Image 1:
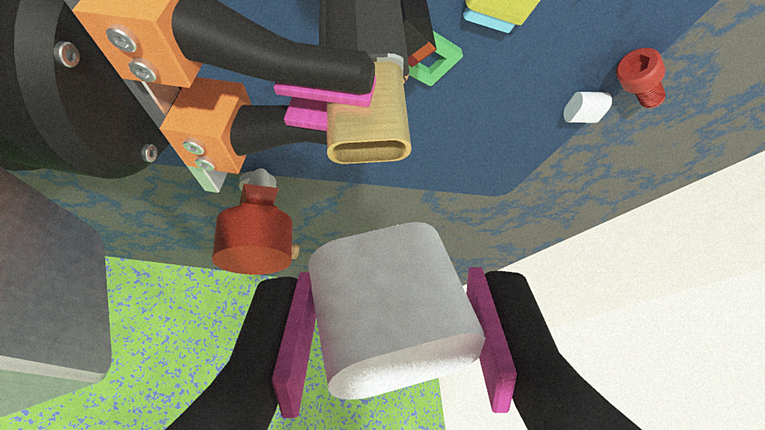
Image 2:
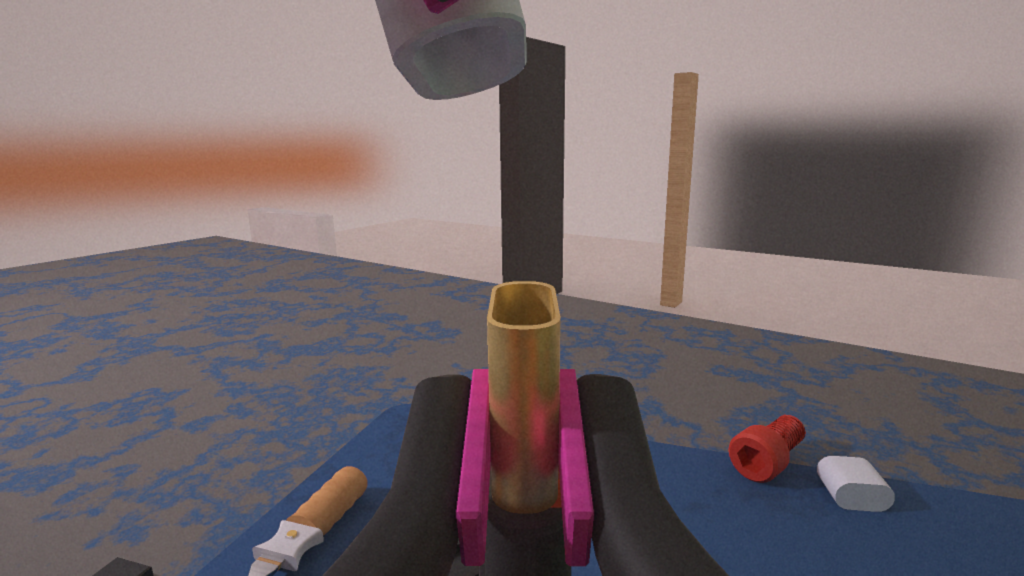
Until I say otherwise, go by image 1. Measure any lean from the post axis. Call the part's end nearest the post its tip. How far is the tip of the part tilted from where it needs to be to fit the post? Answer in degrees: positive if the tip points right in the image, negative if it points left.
-11°

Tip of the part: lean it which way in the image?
Right

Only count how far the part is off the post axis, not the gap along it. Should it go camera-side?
No.

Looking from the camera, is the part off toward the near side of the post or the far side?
Near side

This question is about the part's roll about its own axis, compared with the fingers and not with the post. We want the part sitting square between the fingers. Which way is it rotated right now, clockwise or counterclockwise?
Right now it's rotated counterclockwise, by 2°.

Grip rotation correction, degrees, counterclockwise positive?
-2°

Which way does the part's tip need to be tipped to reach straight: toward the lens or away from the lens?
Toward the lens, by 16°.

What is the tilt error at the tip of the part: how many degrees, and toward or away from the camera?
16° away from the camera

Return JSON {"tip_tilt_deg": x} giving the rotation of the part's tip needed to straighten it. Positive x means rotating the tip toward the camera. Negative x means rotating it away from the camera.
{"tip_tilt_deg": 16}
